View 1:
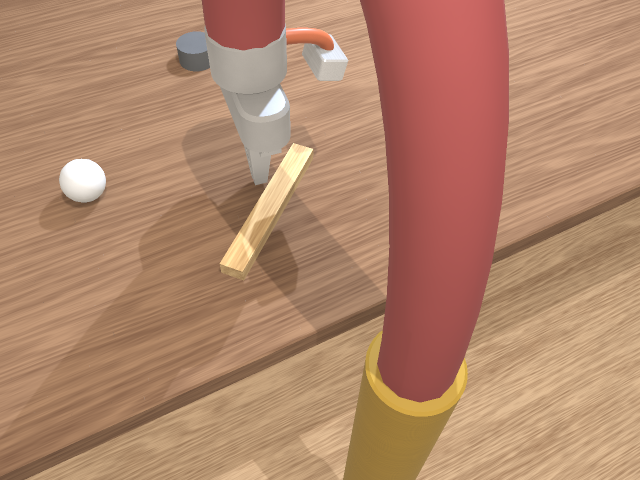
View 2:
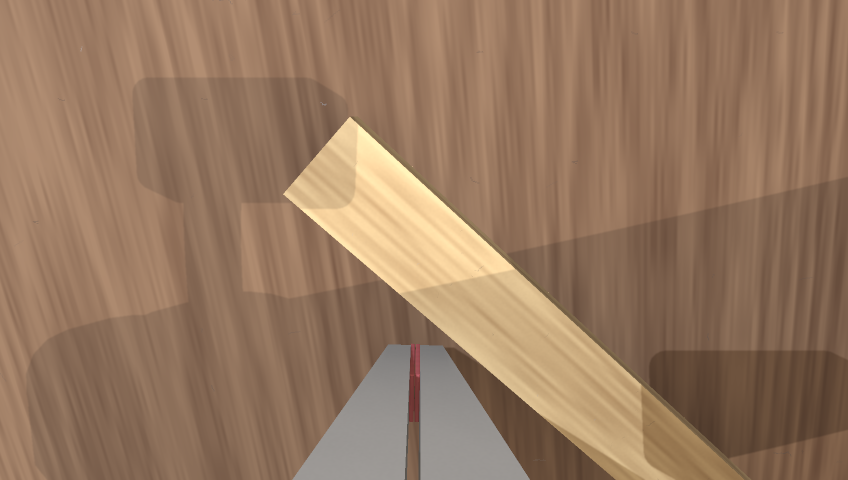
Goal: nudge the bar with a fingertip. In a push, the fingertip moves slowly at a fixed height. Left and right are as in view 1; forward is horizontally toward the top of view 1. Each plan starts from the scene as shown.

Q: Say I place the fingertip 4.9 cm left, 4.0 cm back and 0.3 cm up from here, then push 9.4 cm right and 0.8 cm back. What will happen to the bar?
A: It slides, and turns counterclockwise by about 30° (seen from above).

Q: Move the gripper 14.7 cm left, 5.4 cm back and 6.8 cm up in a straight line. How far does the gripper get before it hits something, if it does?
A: All the way

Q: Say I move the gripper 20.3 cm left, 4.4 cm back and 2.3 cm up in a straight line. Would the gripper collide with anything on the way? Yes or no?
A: Yes

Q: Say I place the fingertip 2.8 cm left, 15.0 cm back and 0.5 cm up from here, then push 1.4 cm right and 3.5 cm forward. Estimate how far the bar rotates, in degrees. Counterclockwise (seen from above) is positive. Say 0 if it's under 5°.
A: 0

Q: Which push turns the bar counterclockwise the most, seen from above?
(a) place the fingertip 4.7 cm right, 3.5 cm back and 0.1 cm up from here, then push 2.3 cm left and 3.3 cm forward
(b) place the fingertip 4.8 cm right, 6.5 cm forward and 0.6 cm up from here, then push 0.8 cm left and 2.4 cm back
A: (a)

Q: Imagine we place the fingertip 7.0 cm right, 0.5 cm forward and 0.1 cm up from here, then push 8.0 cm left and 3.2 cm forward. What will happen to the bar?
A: It slides, and turns counterclockwise by about 35° (seen from above).

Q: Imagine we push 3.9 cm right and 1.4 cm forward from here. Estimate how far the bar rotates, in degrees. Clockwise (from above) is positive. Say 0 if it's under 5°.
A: 13

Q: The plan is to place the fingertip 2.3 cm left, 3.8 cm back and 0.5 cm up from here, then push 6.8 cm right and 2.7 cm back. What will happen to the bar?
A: It slides, and turns counterclockwise by about 35° (seen from above).

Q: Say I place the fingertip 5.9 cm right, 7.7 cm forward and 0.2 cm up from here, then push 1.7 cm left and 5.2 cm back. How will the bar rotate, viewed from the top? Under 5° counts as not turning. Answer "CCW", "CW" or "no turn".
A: no turn

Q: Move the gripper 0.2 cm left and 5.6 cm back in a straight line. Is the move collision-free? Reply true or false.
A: false
